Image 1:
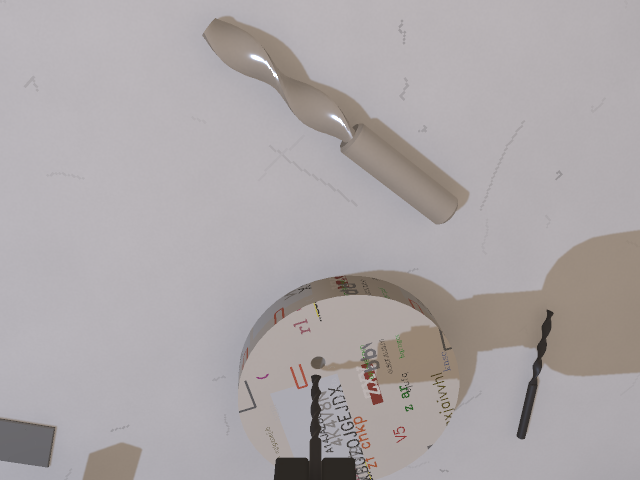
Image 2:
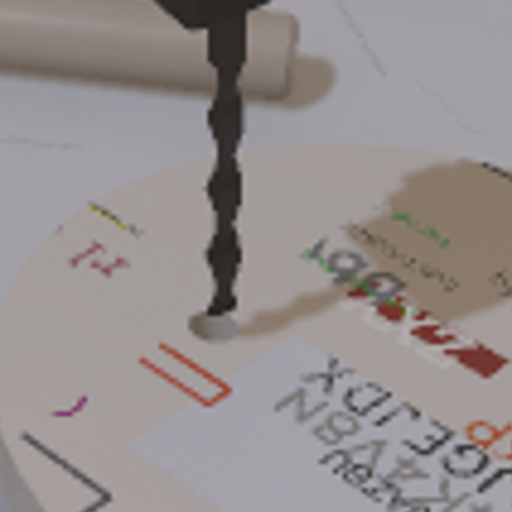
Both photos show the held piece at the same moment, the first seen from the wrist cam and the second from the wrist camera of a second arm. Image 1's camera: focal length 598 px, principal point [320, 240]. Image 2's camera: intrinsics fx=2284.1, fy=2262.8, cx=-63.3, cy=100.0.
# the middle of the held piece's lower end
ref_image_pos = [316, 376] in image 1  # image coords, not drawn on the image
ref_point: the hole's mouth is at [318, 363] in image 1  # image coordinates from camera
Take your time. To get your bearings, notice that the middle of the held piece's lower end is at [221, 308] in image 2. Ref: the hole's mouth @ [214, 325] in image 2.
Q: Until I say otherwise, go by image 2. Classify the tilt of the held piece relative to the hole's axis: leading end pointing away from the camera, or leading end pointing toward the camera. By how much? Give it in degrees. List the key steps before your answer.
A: If it were straight, the held piece would be seen about 50° from end-on
It's seen about 46° from end-on
Its rear end leans 50 - 46 = 4° toward the camera, so its leading end points away from the camera
Answer: away, 4°
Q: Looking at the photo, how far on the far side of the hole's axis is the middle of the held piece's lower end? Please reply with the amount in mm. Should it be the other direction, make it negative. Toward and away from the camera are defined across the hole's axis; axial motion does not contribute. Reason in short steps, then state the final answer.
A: Image 2: leading end at [221, 308], hole at [214, 325]
Image 1: leading end at [316, 376], hole at [318, 363]
Let g be the gap along the axis, d the offset away from image 2's camera, and s the offset to the right in image 2
s ≈ 0.5 mm
In image 2 it looks 1.6 mm out along the axis: 0.77 g + 0.64 d = 1.6
In image 1 it looks 3.9 mm out along the axis: 0.54 g - 0.59 d + 0.6 s = 3.9
Solving: g = 4.1 mm, d = -2.4 mm
Answer: -2.4
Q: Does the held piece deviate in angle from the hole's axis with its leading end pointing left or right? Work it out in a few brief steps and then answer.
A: Leading end at [221, 308]
30 mm back along its center line: [227, 47]
If it were straight, that would be at [252, 32]
The difference has a component of 23.4 px left
At about 12.26 px/mm, that's 23.4 / 12.26 = 1.9 mm
Its rear end leans asin(1.9 / 30) = 4° that way, so its leading end points right
Answer: right
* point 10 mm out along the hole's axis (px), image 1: [321, 381]
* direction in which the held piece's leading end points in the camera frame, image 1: [0.00, -0.38, 0.93]
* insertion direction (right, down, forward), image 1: [-0.10, -0.35, 0.93]
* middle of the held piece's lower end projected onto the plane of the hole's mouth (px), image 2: [218, 342]
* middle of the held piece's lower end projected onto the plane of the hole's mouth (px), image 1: [315, 369]
